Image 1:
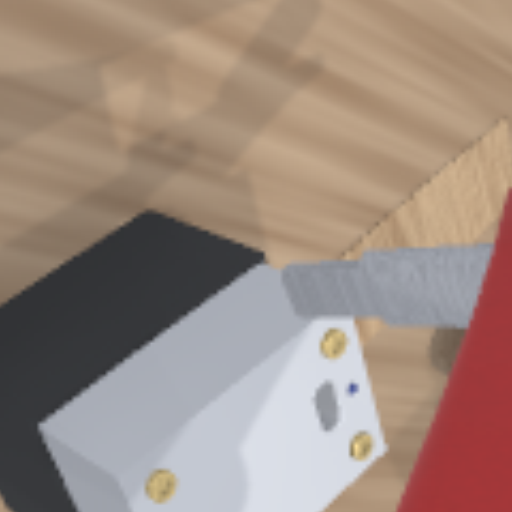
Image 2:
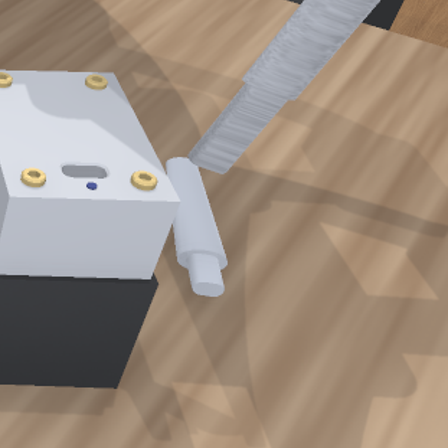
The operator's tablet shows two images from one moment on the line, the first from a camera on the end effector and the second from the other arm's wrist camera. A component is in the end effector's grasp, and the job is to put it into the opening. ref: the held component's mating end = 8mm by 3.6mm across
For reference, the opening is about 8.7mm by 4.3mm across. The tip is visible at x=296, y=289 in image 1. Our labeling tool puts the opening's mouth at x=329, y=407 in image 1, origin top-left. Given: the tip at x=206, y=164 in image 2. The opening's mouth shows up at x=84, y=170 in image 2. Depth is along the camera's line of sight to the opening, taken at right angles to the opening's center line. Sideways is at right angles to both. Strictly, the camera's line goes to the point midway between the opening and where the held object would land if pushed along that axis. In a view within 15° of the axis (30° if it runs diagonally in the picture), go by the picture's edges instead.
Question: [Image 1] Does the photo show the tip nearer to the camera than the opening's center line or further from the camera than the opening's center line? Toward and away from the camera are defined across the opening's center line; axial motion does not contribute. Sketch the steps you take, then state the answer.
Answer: Image 1: tip at x=296, y=289, opening at x=329, y=407
Image 2: tip at x=206, y=164, opening at x=84, y=170
Let g be the gap along the axis, d the offset away from image 1's camera, and s the offset downward in image 1
s ≈ -14.5 mm
In image 1 it looks -11.4 mm out along the axis: 0.77 g + 0.63 d + 0.03 s = -11.4
In image 2 it looks 6.8 mm out along the axis: 0.82 g - 0.5 d + 0.26 s = 6.8
Solving: g = 1.3 mm, d = -19.0 mm
So: Nearer

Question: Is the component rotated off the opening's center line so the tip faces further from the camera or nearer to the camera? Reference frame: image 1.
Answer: Further

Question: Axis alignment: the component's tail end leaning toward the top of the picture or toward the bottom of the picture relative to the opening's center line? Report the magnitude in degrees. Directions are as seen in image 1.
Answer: Up, 12°

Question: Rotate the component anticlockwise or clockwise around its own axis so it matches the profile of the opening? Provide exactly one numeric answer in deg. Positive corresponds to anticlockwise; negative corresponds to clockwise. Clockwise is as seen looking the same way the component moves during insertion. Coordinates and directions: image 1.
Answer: 4

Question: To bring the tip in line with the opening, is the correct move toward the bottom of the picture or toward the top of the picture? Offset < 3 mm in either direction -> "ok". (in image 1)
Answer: Down
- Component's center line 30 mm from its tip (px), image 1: x=436, y=287
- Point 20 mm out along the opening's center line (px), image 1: x=424, y=450
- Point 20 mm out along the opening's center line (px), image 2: x=110, y=84
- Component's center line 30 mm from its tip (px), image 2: x=310, y=38
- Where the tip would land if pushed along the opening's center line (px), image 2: x=203, y=169
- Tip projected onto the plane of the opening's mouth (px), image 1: x=289, y=287

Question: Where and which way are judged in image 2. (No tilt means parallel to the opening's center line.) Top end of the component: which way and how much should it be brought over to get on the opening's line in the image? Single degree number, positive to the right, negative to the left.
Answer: -16°

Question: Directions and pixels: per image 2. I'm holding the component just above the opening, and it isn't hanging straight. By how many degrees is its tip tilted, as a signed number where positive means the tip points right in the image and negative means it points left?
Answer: -16°
